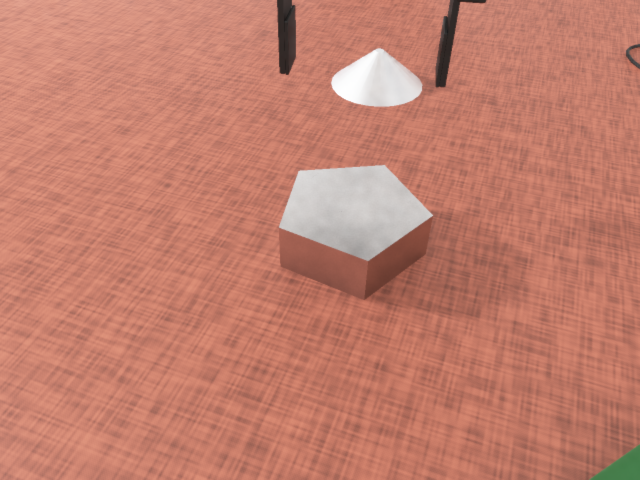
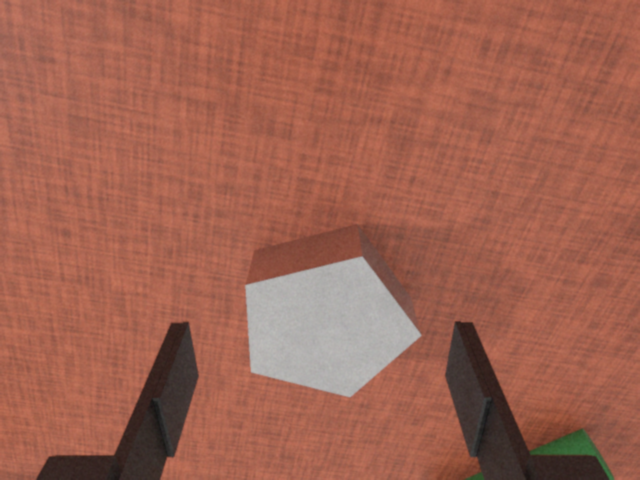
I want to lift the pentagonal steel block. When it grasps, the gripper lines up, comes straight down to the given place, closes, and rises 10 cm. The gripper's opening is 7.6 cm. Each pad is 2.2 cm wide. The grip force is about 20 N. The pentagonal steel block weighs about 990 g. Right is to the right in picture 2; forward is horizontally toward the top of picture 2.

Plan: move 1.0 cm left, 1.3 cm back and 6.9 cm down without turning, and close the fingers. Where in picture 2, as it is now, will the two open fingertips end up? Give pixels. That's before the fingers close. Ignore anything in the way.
(213, 260) and (385, 260)

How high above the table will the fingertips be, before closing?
1.6 cm

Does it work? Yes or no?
No

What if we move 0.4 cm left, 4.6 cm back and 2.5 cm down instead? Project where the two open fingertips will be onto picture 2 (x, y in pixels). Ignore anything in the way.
(215, 392) and (407, 391)

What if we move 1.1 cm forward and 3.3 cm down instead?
(212, 259) and (430, 258)

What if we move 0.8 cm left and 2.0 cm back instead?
(178, 394) and (416, 394)
